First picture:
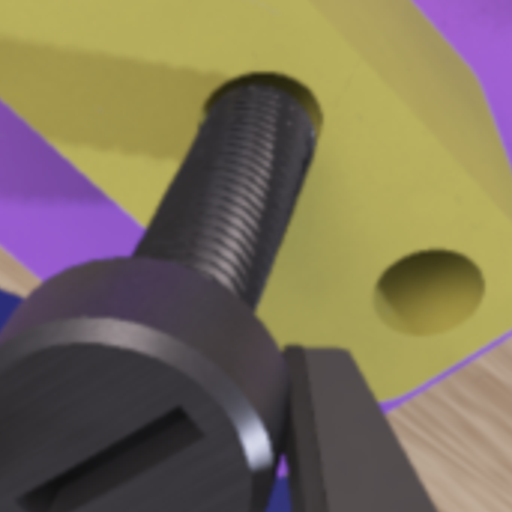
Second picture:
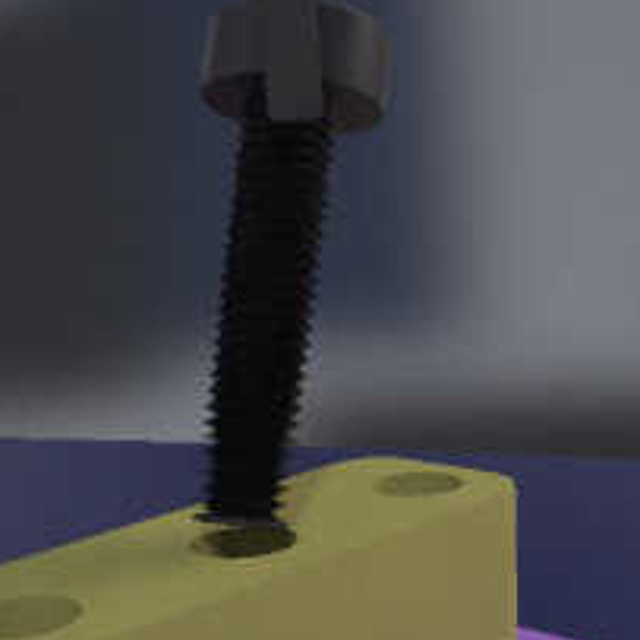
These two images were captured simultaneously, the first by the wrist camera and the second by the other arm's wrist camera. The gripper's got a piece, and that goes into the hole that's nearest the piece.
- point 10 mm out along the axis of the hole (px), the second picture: (238, 480)
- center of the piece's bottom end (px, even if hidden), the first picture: (260, 136)
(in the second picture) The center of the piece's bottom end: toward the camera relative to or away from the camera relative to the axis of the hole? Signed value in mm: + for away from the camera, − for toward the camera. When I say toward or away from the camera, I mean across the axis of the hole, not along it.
0
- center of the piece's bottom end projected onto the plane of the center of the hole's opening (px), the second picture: (241, 541)
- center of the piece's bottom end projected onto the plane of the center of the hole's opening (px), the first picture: (259, 126)
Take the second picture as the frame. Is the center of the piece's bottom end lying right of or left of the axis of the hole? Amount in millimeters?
0 mm
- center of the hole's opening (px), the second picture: (243, 541)
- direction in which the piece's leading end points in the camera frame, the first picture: [0.26, -0.40, 0.88]
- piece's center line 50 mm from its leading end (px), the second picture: (277, 216)
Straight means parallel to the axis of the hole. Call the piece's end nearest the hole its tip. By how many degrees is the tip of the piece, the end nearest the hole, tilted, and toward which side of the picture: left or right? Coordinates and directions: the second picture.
12° to the left
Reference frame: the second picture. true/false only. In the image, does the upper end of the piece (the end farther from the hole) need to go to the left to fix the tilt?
true
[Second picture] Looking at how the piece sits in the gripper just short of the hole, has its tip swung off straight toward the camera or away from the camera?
Its tip has swung 15° toward the camera.
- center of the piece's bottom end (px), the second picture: (240, 526)
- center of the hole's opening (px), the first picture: (260, 124)
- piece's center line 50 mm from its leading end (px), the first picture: (184, 304)
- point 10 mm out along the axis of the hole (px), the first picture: (266, 165)
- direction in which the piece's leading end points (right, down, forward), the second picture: [-0.12, 0.99, 0.02]
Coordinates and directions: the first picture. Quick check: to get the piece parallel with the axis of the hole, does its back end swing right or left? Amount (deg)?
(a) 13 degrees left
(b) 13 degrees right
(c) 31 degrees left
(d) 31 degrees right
b
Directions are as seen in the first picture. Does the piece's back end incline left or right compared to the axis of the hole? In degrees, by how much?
left, 13 degrees
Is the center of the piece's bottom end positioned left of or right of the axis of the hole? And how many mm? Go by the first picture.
0 mm
